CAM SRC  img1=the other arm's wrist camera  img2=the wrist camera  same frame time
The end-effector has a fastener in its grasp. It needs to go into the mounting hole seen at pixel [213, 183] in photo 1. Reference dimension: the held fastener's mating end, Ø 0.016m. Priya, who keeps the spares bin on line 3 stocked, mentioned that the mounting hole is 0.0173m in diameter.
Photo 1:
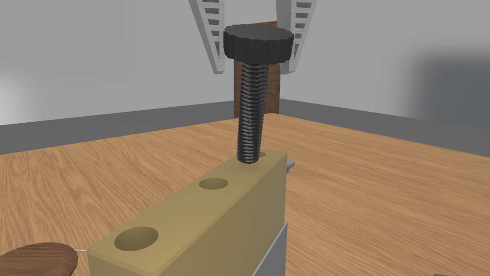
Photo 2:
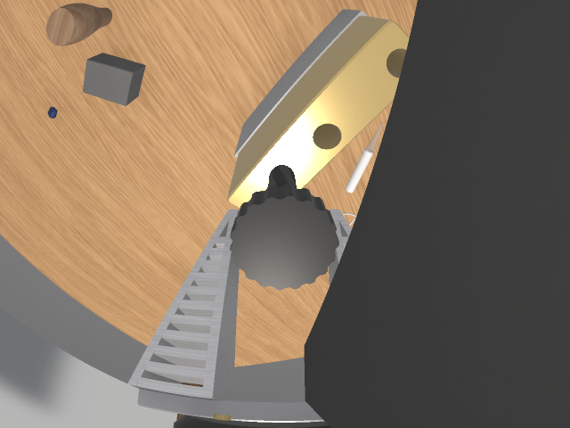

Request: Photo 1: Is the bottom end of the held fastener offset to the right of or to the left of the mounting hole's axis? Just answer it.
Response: right

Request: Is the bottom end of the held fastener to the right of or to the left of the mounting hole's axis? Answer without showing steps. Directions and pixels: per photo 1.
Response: right

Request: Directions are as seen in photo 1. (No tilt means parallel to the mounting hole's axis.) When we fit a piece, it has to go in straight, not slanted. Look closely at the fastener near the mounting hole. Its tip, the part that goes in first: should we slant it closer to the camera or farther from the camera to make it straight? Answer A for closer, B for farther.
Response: A

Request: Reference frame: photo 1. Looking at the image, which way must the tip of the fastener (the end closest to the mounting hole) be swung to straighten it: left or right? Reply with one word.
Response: right

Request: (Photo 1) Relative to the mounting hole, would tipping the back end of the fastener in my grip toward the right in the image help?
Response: No

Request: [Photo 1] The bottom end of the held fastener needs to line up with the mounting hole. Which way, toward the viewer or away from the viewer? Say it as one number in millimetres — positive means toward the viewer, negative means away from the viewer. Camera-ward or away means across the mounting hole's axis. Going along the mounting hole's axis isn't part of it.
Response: 29.1

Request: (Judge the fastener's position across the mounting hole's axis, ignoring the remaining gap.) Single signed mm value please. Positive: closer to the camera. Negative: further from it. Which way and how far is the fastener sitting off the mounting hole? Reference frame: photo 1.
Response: -29.1
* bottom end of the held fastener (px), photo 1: (247, 157)
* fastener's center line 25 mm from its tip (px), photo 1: (250, 125)
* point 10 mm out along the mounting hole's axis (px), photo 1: (213, 167)
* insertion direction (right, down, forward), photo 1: [-0.01, 0.97, 0.26]
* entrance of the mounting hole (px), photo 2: (327, 136)
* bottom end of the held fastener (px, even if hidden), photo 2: (282, 176)
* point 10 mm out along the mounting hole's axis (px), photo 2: (329, 144)
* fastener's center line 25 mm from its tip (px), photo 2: (282, 190)
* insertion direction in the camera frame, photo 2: [-0.01, -0.65, 0.76]
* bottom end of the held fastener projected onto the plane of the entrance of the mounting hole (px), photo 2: (282, 171)
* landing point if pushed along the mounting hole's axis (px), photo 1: (247, 165)
